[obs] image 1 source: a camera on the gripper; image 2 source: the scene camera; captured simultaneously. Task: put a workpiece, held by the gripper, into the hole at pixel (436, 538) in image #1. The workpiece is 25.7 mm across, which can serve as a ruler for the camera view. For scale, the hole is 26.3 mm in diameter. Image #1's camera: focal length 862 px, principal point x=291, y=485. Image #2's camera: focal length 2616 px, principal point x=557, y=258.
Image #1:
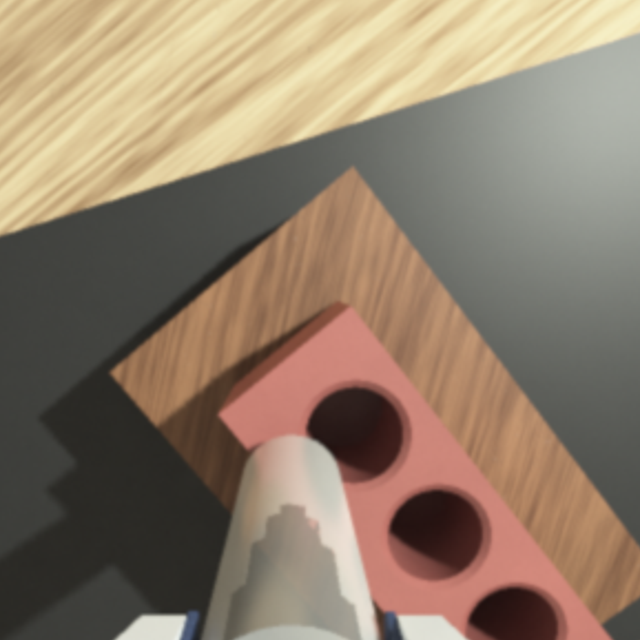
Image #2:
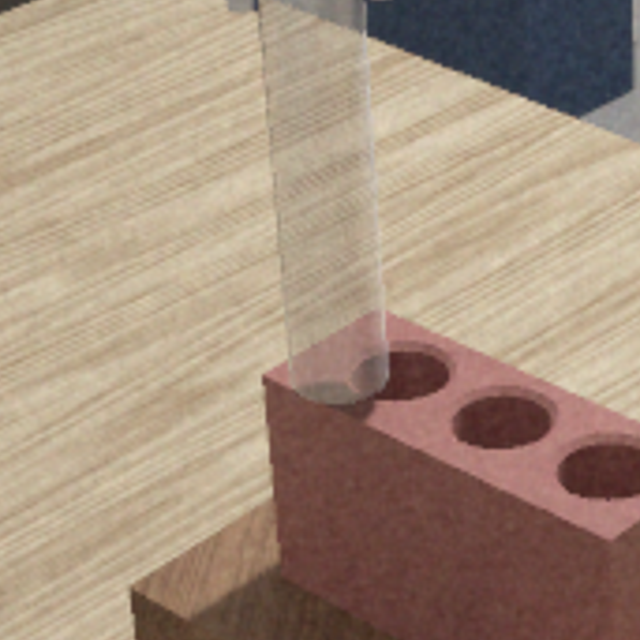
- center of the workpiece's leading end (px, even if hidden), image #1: x=291, y=482
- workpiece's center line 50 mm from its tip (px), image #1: x=291, y=538
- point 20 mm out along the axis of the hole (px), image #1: x=449, y=561
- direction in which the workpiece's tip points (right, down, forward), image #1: [0.00, -0.23, 0.97]
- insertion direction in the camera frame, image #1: [0.00, -0.23, 0.97]
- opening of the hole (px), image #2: x=500, y=416
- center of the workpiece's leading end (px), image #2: x=339, y=380
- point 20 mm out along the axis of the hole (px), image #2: x=498, y=350
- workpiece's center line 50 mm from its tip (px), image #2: x=326, y=211
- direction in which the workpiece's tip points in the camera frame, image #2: [0.02, 0.87, 0.49]
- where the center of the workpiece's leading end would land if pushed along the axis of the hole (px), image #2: x=341, y=399
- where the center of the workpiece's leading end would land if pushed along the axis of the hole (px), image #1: x=291, y=477
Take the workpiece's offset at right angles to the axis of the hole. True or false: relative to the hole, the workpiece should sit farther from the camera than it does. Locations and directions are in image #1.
True
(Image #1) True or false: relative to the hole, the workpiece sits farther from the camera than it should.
False
